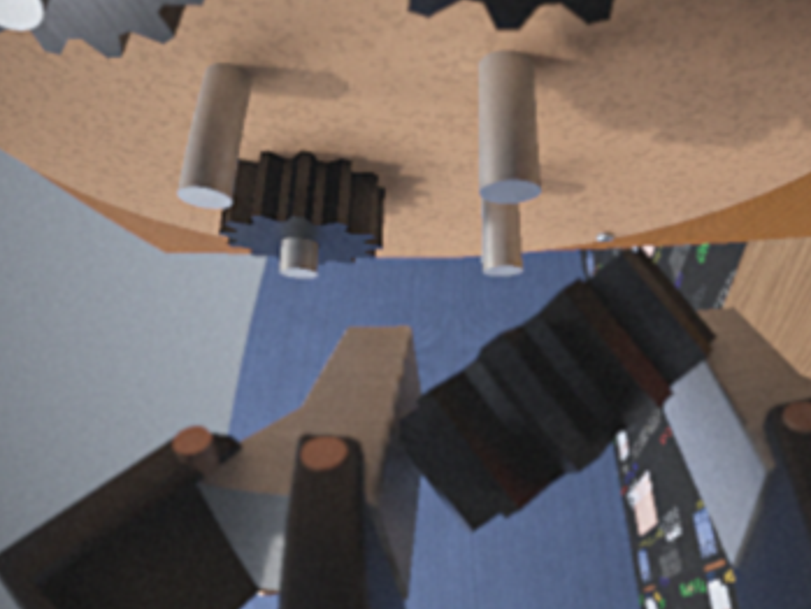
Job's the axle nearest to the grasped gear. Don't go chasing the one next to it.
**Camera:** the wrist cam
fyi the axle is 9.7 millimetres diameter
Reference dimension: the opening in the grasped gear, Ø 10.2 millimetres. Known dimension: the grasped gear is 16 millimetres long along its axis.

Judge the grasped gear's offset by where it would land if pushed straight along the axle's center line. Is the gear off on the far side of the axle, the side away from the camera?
No
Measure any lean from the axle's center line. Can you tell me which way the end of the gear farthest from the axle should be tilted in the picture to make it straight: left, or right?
Left
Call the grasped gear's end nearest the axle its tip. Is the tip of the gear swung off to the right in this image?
No.
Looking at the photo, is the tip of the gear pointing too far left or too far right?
It's pointing too far left.
